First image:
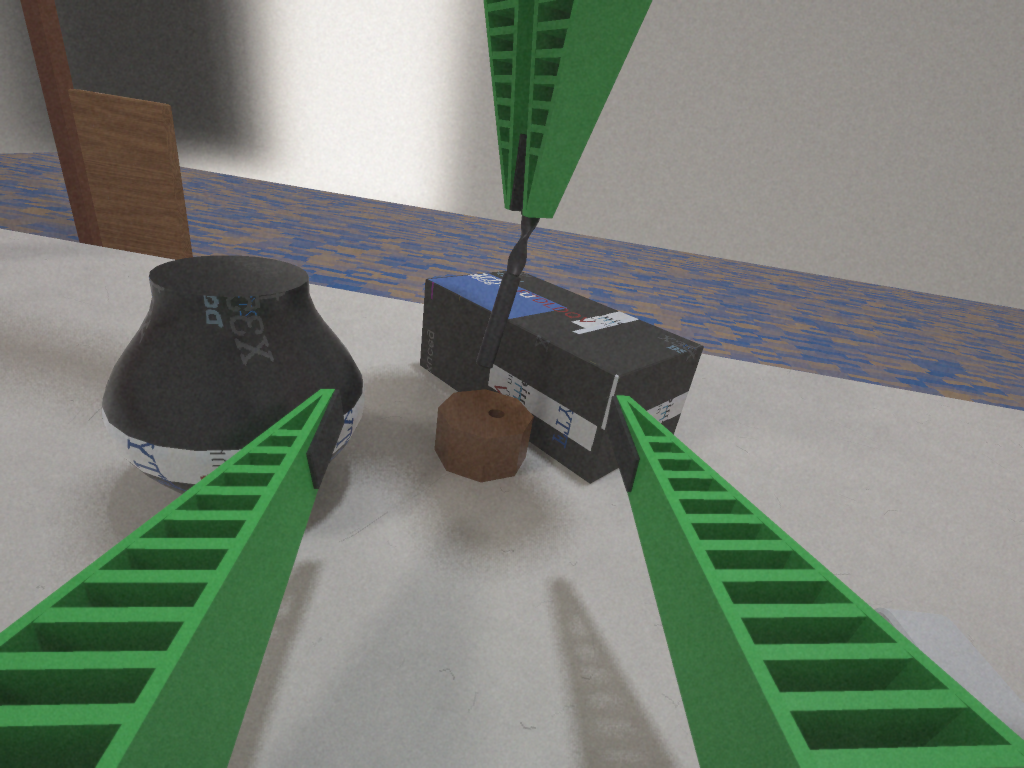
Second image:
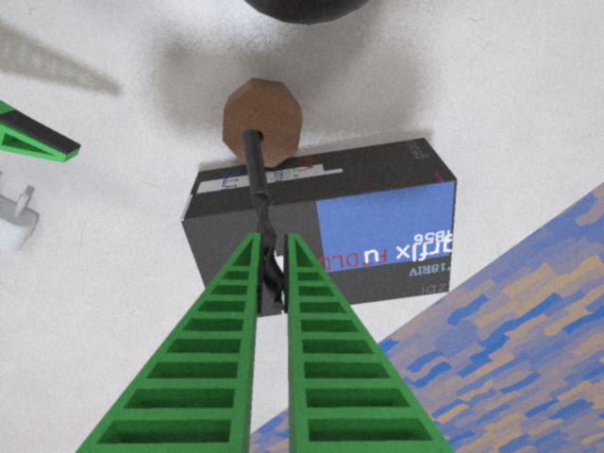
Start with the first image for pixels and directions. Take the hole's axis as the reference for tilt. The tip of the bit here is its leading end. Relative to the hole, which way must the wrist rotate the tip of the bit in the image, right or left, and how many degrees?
Right, 10 degrees

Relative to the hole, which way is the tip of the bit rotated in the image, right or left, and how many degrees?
Left, 10 degrees

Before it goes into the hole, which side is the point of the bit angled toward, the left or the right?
It's angled toward the left.

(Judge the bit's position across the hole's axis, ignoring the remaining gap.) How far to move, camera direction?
7.5 mm away from the camera.

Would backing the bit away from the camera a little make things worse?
No

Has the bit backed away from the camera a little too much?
No

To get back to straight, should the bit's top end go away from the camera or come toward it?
Toward

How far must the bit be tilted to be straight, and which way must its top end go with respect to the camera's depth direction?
18 degrees, top end toward the camera

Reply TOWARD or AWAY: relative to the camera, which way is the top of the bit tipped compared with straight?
AWAY

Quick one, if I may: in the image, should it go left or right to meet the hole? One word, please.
right

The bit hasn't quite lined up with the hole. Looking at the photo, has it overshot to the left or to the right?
It has overshot to the left.

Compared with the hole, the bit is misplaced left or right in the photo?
Left
